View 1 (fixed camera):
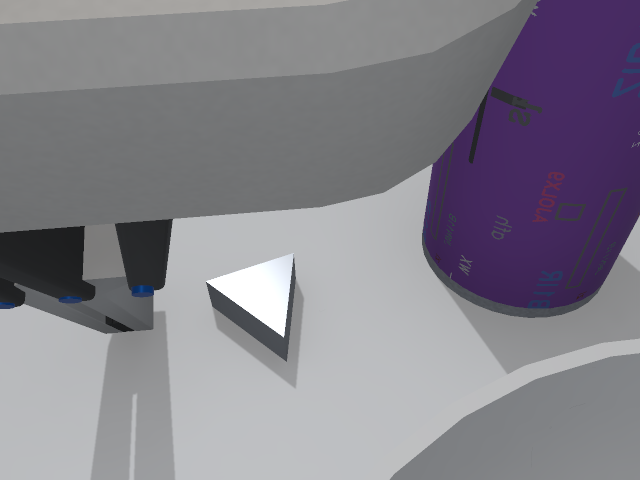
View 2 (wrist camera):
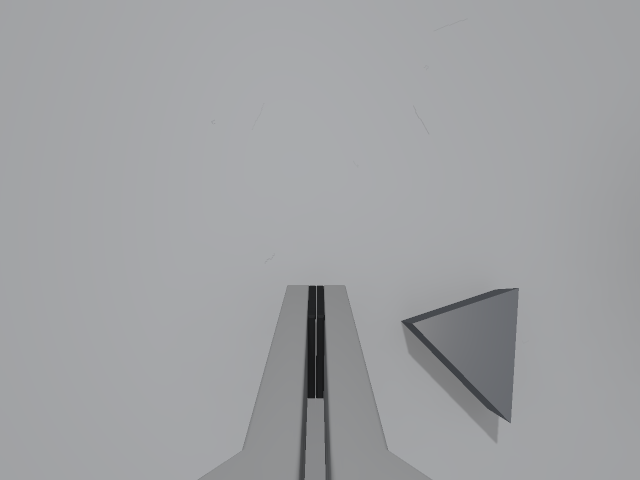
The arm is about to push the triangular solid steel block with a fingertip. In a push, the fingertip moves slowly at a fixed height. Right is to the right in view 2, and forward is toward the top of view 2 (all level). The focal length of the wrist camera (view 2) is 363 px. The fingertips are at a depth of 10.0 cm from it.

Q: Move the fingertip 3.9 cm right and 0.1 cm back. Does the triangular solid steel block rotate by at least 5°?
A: Yes.

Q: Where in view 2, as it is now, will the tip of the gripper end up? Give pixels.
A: [455, 326]

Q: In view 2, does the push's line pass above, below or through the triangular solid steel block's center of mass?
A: Above it
